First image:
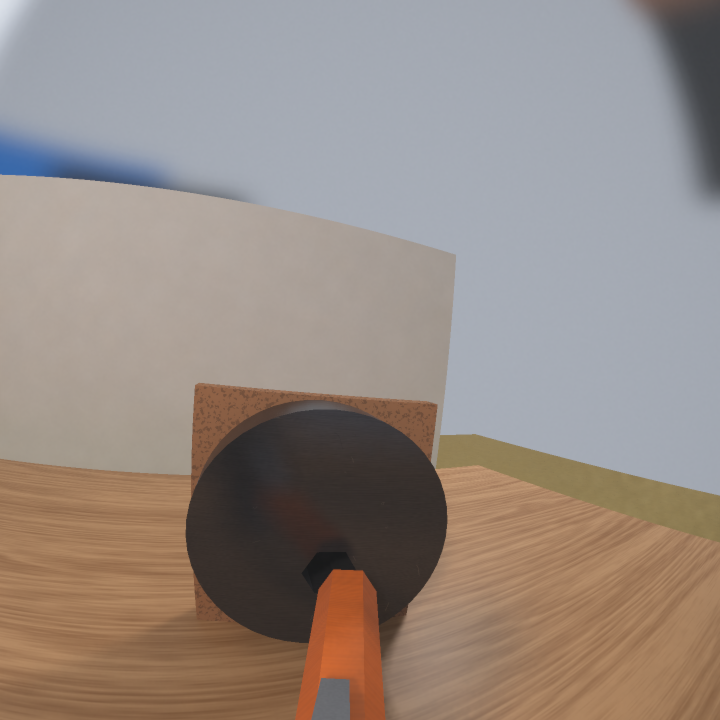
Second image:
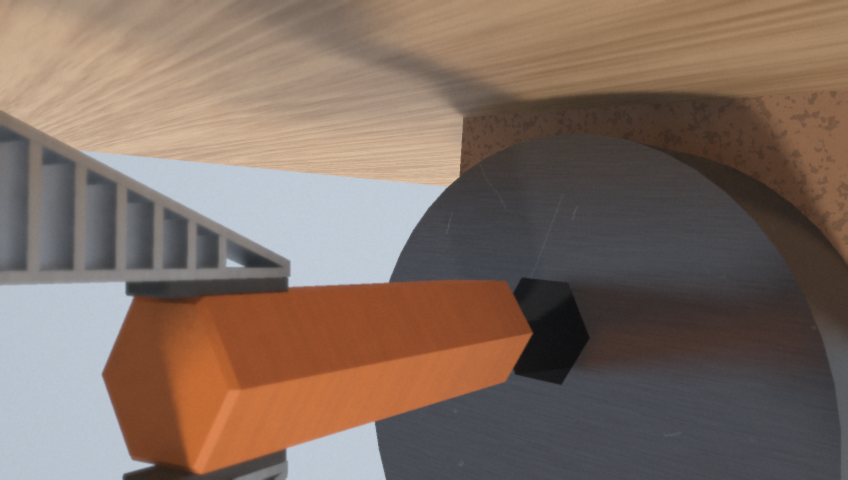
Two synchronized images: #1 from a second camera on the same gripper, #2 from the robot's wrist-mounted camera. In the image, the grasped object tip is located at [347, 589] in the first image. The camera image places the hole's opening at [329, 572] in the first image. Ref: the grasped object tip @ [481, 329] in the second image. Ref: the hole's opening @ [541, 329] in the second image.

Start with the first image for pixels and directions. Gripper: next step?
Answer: Swing the grasped object's back end 14° right and 6° away from the camera, pivoting on its leading end. Turn it 4° clockwise, as seen from its back end. Shift the grasped object 5.2 mm left and 2.3 mm towards the camera. Then slide it straight in.
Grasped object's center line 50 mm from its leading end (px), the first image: [344, 653]
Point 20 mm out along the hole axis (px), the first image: [337, 593]
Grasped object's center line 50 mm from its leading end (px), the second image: [369, 347]
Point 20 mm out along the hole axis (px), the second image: [490, 333]
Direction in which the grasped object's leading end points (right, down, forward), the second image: [0.51, 0.02, 0.86]
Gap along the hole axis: 17.0 mm
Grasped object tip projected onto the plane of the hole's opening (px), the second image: [523, 326]
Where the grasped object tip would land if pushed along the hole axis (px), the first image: [340, 572]
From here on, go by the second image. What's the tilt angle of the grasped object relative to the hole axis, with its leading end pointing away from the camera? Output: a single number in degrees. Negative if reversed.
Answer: +15
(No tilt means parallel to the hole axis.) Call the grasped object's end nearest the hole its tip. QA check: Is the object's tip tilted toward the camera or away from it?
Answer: The tip is tilted 15° away from the camera.
